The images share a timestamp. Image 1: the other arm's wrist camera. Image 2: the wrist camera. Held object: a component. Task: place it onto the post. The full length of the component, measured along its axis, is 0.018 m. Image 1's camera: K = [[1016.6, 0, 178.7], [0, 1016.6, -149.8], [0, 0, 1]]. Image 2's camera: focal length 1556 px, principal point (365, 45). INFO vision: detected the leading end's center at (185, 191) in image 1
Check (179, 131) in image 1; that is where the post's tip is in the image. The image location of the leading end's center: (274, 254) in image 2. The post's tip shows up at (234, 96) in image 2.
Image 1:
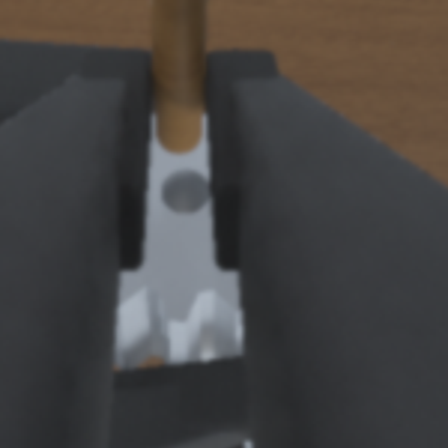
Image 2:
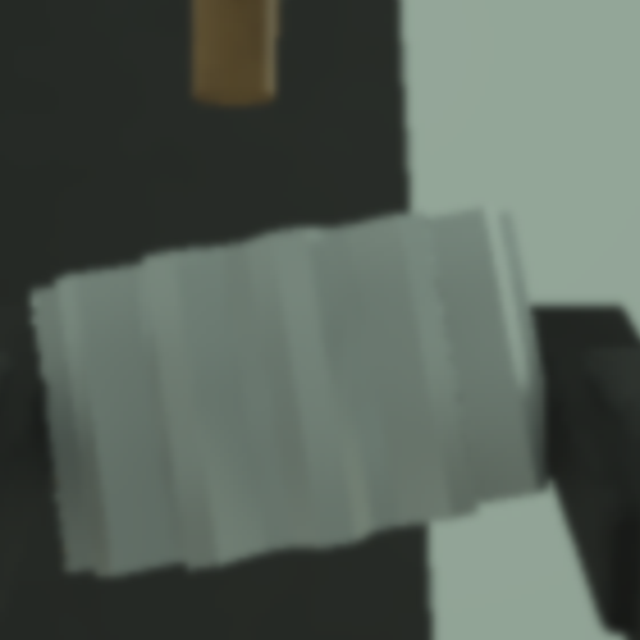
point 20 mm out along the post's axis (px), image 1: (179, 194)
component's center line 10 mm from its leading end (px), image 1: (187, 231)
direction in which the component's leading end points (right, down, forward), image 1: [-0.02, -0.76, -0.65]
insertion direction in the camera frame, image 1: [0.00, -0.65, -0.76]
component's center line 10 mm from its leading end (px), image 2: (297, 396)
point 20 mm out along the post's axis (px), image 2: (230, 380)
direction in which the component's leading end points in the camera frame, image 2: [-0.17, -0.97, 0.20]
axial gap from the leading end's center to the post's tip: 11.3 mm
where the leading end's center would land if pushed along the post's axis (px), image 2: (275, 99)
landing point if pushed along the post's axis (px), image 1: (185, 154)

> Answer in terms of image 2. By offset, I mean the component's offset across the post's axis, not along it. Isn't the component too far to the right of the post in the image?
Yes

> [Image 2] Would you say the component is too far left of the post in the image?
No

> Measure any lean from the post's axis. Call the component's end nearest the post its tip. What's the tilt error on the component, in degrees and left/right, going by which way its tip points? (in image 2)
9° left

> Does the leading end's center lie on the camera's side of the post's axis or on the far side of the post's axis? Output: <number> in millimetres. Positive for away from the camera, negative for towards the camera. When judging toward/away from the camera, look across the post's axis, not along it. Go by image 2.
0.7

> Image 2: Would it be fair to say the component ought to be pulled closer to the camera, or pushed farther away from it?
pulled
